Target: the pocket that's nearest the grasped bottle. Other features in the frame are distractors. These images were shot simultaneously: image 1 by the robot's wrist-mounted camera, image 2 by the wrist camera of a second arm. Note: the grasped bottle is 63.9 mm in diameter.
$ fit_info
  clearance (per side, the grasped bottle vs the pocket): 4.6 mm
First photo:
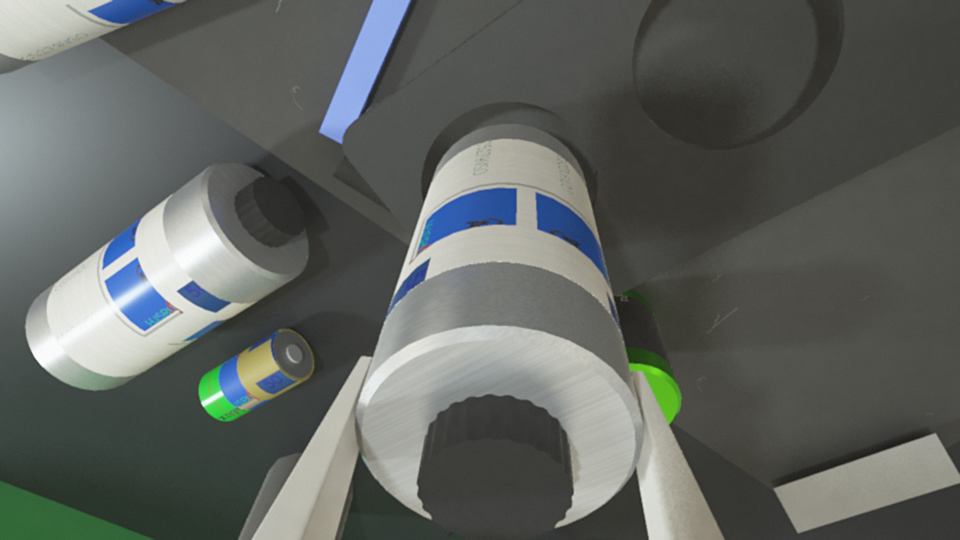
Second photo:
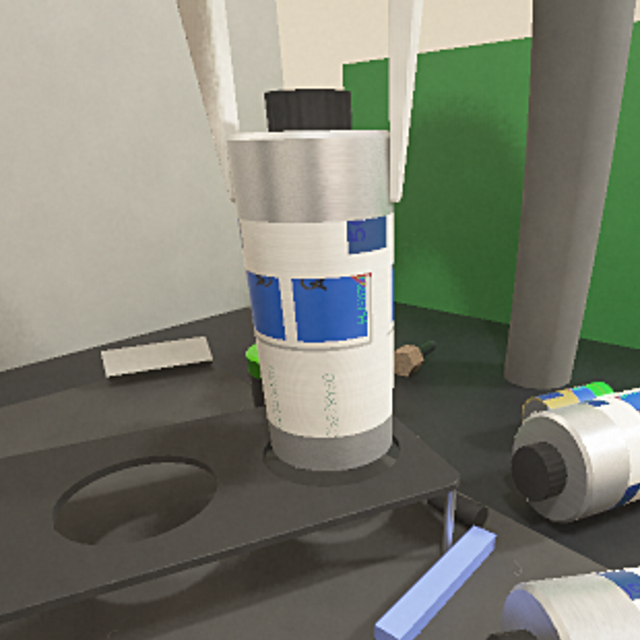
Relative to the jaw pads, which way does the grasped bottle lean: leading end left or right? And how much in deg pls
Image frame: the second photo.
0°
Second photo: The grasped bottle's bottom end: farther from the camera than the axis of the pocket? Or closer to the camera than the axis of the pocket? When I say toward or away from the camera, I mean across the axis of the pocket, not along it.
farther
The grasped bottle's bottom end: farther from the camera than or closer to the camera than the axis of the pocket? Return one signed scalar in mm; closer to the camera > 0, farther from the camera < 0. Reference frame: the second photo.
-2.6
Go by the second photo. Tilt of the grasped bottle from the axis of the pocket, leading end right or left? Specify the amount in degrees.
0°
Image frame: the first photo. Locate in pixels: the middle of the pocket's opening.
(508, 189)
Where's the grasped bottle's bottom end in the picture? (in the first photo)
(508, 198)
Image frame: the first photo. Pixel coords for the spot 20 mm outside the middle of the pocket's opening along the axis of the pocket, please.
(507, 210)
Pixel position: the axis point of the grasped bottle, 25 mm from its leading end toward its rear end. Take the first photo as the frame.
(506, 225)
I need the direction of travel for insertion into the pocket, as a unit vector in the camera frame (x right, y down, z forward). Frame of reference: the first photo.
[0.06, -0.51, 0.86]
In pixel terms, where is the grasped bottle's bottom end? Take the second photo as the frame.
(332, 442)
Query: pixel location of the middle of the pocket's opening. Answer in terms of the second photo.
(331, 448)
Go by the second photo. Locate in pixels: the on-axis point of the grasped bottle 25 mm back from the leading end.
(329, 399)
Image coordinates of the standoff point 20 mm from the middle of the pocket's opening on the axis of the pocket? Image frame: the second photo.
(329, 414)
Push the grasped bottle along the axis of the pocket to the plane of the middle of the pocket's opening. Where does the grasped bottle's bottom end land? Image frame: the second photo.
(333, 446)
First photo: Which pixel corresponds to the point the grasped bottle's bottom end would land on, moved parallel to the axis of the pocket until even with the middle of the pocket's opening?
(508, 195)
